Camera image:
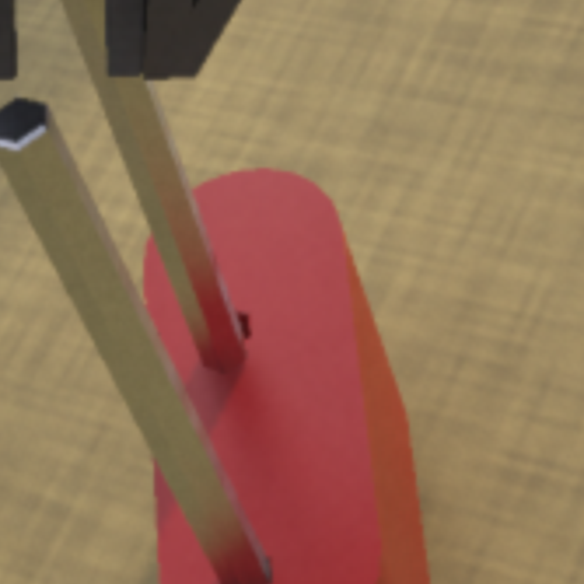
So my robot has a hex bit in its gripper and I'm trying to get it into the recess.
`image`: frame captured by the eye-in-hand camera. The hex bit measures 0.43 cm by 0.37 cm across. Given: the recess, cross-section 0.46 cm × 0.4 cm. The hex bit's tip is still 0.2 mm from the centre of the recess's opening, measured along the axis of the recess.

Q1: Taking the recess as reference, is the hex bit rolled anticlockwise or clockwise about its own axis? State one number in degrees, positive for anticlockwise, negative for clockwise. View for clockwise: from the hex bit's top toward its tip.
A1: -2

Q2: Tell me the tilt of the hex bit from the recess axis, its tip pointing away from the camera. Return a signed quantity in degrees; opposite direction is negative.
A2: +2

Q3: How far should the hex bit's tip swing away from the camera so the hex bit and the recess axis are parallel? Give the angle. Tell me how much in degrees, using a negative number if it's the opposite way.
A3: -2

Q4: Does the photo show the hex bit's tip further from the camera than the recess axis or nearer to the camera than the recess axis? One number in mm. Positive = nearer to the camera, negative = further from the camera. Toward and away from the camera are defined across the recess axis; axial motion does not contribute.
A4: +3

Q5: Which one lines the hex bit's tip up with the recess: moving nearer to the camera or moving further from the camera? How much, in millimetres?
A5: further, 3 mm
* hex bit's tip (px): (224, 354)
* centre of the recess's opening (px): (226, 329)
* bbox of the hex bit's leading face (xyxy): [203, 335, 246, 374]
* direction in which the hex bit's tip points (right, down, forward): [0.27, 0.56, 0.79]
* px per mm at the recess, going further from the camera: 9.1
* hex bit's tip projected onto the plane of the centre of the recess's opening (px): (225, 356)
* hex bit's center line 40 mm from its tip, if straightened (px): (85, 45)
